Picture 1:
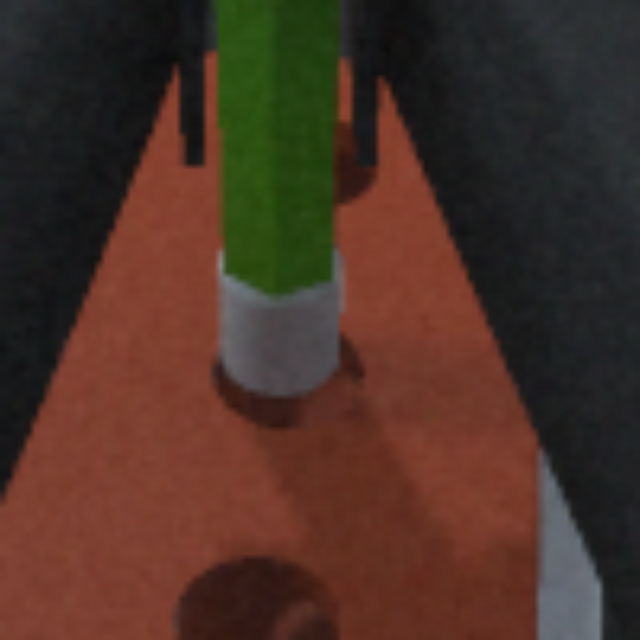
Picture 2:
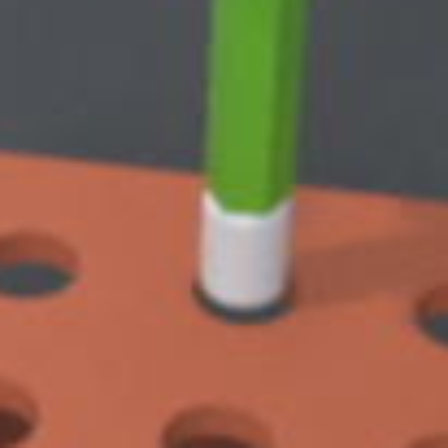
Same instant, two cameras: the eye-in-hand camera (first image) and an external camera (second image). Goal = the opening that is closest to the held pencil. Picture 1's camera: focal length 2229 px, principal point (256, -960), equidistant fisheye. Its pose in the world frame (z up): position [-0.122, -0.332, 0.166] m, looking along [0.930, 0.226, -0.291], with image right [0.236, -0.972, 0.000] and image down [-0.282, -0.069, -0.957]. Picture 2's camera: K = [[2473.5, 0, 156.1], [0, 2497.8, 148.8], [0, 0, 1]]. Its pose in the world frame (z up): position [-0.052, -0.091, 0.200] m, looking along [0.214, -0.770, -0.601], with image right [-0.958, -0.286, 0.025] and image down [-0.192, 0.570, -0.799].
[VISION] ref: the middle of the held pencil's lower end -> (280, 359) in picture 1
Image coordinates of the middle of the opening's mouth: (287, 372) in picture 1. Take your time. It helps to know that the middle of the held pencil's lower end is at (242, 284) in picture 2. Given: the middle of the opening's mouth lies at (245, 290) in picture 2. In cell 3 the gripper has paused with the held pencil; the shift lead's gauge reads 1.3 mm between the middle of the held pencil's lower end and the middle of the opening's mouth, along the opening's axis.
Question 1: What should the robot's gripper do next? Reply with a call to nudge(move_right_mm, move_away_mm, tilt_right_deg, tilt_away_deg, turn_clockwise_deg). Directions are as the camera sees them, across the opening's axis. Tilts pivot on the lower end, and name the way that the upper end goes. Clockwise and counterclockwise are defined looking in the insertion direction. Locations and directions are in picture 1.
nudge(0.6, -0.4, 1, 0, 0)
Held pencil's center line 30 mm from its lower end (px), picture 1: (279, 111)
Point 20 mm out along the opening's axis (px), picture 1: (290, 216)
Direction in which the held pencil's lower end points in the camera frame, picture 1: [0.01, 0.96, 0.29]
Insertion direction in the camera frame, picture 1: [0.00, 0.96, 0.29]
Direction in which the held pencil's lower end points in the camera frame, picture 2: [-0.03, 0.79, 0.61]
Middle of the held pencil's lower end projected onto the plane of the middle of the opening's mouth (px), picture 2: (241, 293)
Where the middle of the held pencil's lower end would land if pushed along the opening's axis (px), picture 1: (280, 369)
